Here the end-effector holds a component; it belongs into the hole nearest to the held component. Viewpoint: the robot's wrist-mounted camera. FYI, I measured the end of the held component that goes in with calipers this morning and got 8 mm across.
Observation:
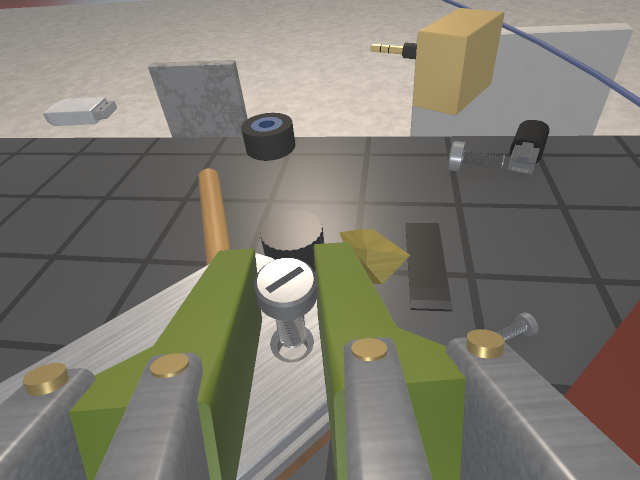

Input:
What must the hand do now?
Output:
It's lined up and straight, so slide it straight in.
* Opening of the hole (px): [292, 342]
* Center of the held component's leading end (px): [292, 336]
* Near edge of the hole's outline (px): [293, 355]
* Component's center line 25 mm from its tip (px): [285, 281]
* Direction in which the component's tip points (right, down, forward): [0.01, 0.70, 0.72]
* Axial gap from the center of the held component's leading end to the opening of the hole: 2.6 mm
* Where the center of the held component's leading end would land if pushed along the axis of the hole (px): [292, 341]
